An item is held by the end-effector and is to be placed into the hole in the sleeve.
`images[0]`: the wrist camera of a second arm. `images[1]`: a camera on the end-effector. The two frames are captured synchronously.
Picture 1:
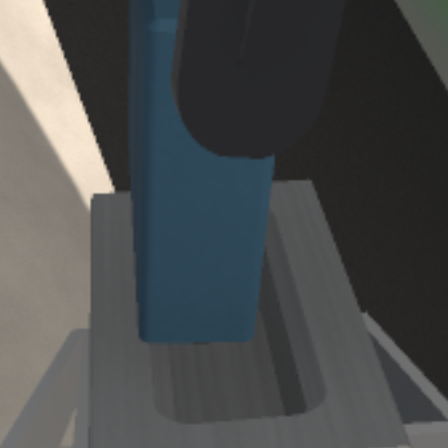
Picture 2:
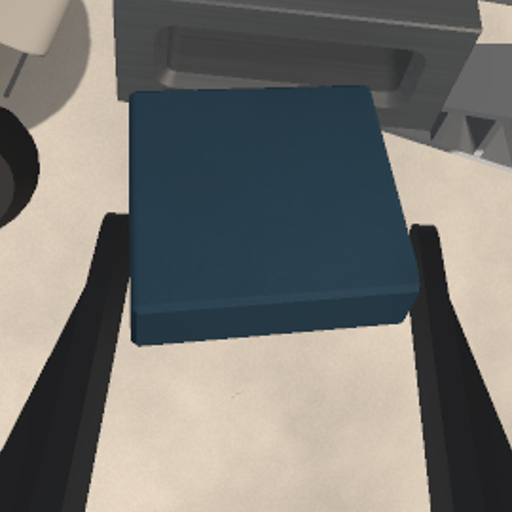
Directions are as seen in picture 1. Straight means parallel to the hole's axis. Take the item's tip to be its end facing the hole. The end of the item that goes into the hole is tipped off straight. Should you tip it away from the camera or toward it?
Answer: toward
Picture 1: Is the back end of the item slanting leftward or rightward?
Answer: It slants rightward.
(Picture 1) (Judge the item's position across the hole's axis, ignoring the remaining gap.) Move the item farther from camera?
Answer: No
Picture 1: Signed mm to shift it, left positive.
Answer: -4.1 mm
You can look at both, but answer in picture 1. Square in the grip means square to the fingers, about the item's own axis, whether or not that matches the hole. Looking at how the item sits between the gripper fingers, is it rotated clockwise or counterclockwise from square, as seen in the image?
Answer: Clockwise
